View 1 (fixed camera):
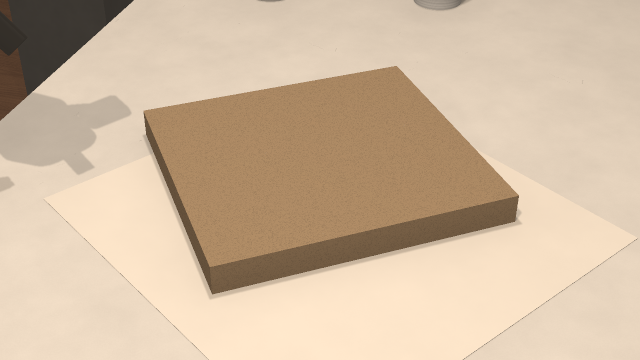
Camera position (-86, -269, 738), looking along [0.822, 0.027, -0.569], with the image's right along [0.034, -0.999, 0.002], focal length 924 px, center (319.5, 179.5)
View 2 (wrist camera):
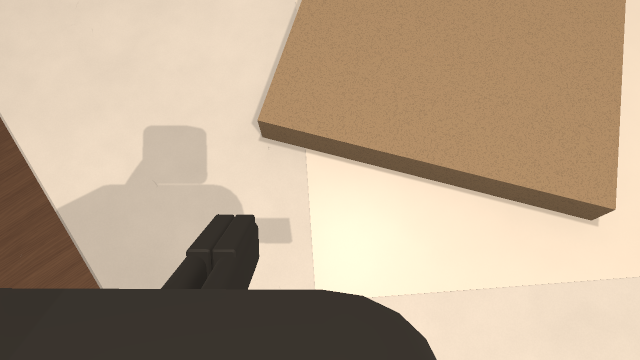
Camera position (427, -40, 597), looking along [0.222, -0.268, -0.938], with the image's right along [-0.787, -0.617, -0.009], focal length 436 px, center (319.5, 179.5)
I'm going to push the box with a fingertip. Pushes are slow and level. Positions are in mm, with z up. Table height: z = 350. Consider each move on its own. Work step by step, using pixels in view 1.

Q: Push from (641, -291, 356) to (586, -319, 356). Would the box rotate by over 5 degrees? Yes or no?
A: Center of mass: (318, 162)
Path: (371, 67) to (405, 99)
Looking along the push, its line passes 109 mm left of the center of mass.
Pushing on the left turns it clockwise.
Answer: Yes

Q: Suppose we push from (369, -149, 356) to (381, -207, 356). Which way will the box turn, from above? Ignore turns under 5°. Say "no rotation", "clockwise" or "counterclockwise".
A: Center of mass: (318, 162)
Path: (155, 262) to (246, 252)
Looking along the push, its line passes 87 mm right of the center of mass.
Pushing on the right turns it counterclockwise.
Answer: counterclockwise
